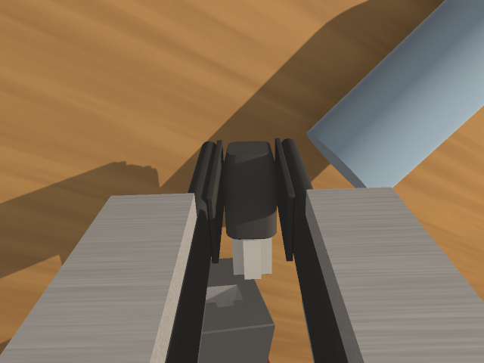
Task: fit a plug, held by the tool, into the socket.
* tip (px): [252, 267]
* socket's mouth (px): [222, 293]
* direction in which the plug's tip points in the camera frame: [0.04, 0.90, 0.43]
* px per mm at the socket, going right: 3.1
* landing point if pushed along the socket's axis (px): [248, 292]
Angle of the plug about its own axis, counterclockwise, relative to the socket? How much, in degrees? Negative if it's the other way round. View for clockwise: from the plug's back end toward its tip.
-16
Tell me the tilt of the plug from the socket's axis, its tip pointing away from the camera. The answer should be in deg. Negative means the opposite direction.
3
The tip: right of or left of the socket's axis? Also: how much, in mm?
right, 8.3 mm
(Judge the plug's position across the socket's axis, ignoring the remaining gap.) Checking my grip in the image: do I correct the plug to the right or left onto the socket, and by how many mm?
Left, 8.3 mm
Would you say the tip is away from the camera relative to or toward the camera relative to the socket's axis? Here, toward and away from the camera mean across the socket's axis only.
away
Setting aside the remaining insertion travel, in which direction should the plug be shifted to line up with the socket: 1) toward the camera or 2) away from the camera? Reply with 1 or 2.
1
